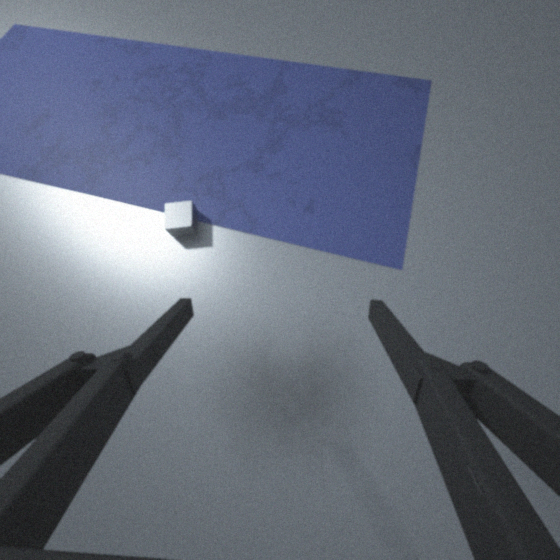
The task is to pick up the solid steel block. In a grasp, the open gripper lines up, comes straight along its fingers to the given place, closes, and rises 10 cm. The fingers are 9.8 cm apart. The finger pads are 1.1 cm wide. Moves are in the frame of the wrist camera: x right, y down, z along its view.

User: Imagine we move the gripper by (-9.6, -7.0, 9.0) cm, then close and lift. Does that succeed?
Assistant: No.

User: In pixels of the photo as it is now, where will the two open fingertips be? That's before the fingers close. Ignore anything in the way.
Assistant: (123, 221) and (227, 220)

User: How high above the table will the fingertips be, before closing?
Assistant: 2.1 cm
